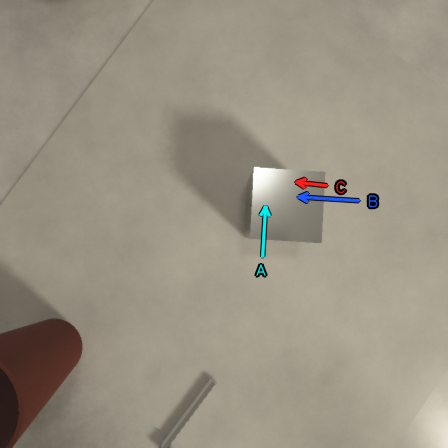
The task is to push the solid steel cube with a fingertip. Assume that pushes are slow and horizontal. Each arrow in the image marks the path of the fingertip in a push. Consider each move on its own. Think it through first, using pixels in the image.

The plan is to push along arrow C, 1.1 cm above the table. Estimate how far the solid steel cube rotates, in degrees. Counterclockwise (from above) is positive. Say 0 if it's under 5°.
Center of mass: (279, 208)
Path: (326, 185) to (296, 182)
Looking along the push, its line passes 2.7 cm right of the center of mass.
Pushing on the right turns it counterclockwise.
Answer: 13

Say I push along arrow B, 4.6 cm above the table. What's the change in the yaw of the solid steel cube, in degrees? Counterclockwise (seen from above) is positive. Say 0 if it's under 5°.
Center of mass: (279, 208)
Path: (358, 200) to (299, 197)
Looking along the push, its line passes 0.8 cm right of the center of mass.
Pushing on the right turns it counterclockwise.
Answer: 14
